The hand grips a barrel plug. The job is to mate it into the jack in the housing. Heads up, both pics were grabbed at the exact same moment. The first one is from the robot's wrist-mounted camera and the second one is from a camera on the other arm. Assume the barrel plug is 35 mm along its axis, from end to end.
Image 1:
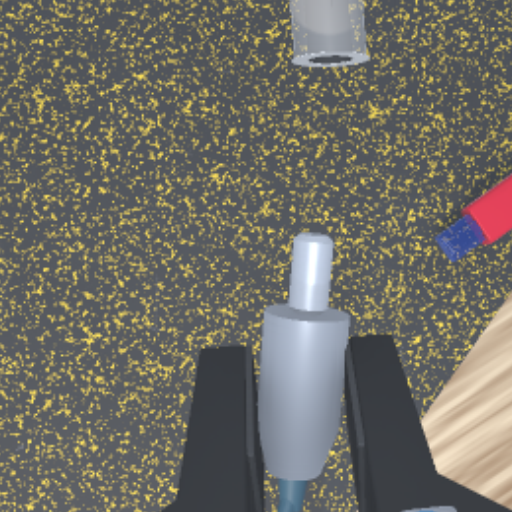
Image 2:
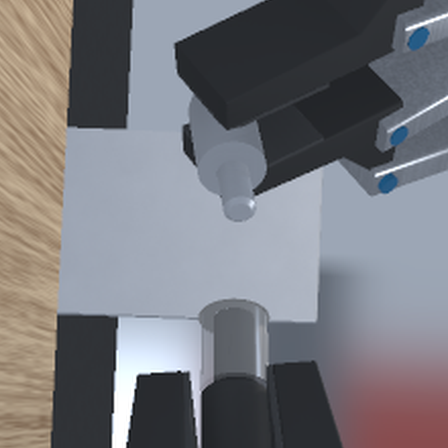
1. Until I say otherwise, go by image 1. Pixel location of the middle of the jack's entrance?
[330, 59]
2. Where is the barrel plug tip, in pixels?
[314, 234]
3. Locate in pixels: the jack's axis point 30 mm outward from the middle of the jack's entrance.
[347, 280]
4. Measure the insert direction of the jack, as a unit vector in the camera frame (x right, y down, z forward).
[-0.06, -0.99, -0.15]
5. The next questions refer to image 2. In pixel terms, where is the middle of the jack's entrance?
[234, 318]
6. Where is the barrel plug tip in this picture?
[240, 212]
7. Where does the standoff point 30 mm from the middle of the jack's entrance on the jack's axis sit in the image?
[231, 165]
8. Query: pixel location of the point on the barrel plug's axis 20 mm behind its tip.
[226, 137]
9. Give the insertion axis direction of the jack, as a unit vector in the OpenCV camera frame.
[0.07, 0.87, -0.48]
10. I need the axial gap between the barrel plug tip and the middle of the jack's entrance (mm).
23 mm
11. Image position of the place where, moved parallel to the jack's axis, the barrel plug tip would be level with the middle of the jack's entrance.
[242, 332]
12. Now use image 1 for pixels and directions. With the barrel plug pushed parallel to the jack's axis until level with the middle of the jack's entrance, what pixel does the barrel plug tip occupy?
[300, 58]
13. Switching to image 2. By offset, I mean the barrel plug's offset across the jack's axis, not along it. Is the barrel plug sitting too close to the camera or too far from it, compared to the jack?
Too far
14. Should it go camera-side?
Yes.
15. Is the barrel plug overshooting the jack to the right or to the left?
right
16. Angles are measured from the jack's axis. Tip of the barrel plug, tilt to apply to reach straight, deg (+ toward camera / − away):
-9°
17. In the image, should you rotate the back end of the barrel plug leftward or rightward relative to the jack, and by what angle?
Rightward, 7°
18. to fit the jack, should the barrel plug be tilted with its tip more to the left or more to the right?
left
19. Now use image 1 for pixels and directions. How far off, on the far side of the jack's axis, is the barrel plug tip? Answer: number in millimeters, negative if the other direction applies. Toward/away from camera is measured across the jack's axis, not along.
-1
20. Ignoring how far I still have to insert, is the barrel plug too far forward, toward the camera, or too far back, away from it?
It's too far forward.
